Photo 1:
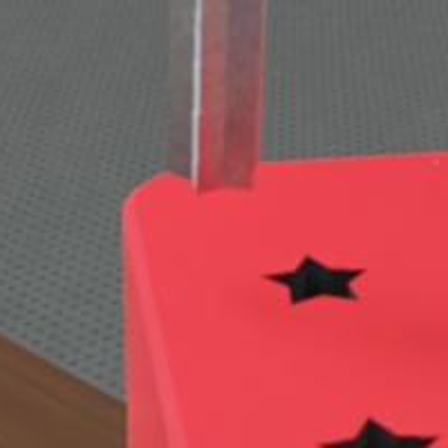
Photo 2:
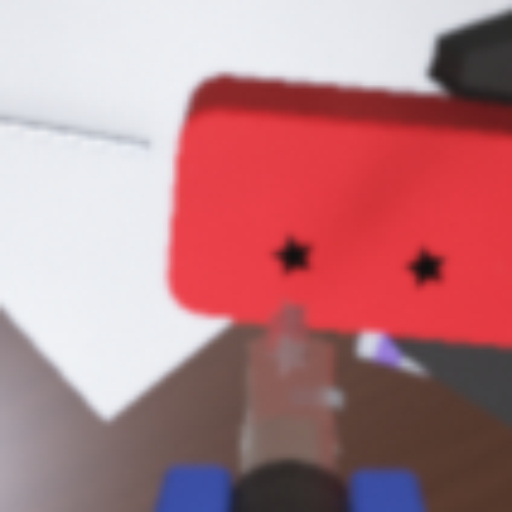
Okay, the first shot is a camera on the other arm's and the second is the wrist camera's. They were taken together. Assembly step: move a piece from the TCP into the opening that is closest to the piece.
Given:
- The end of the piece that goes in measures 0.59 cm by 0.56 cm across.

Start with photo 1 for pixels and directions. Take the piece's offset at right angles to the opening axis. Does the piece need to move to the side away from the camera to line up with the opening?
Yes
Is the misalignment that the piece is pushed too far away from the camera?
No
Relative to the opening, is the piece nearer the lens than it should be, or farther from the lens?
Nearer
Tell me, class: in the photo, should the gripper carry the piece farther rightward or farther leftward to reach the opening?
It should carry it farther rightward.
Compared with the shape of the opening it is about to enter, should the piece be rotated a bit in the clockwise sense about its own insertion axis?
Yes
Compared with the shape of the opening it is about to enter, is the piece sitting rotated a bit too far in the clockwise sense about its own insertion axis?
No
